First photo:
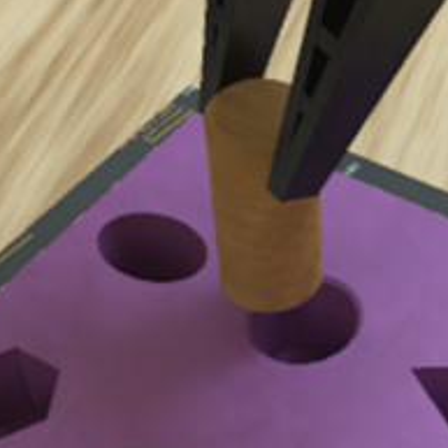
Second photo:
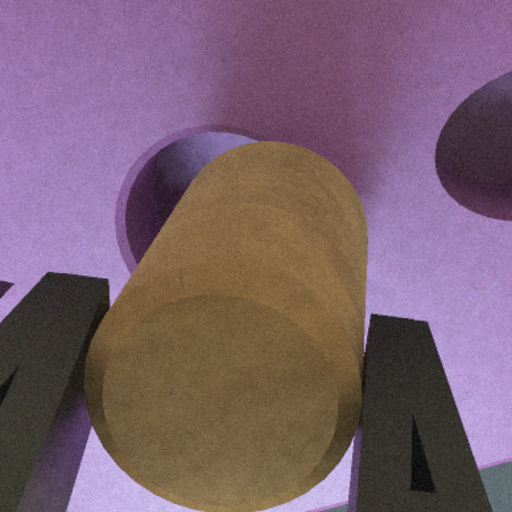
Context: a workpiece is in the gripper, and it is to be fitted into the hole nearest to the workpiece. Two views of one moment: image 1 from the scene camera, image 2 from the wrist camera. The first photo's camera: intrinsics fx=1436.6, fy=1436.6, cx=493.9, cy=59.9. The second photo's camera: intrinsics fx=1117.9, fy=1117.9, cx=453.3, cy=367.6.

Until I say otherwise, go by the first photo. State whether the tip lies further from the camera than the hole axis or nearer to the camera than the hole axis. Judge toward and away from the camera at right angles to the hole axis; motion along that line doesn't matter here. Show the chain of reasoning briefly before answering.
The first photo: tip at (272,278), hole at (303,318)
The second photo: tip at (275,230), hole at (220,228)
Let g be the gap along the axis, d the offset away from the first photo's camera, and s the offset to the right in the first photo
s ≈ -5.1 mm
In the first photo it looks 8.1 mm out along the axis: 0.65 g + 0.76 d + 0.01 s = 8.1
In the second photo it looks 5.2 mm across the axis (right is positive): 0.99 d - 0.15 s = 5.2
Solving: g = 7.3 mm, d = 4.5 mm
Answer: Further
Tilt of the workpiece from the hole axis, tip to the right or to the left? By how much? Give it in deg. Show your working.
Tip at (272,278)
30 mm back along its center line: (263,164)
If it were straight, that would be at (257,164)
The difference has a component of 6.3 px to the right
At about 5.71 px/mm, that's 6.3 / 5.71 = 1.1 mm
Its back end leans asin(1.1 / 30) = 2° that way, so its tip points to the left
Answer: Left, 2 degrees
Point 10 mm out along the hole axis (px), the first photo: (299,282)
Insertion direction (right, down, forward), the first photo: [-0.01, 0.77, 0.63]
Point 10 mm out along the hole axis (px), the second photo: (210,253)
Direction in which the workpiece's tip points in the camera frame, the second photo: [-0.06, -0.39, 0.92]
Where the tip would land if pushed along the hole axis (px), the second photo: (279,214)
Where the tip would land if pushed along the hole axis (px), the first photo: (275,304)
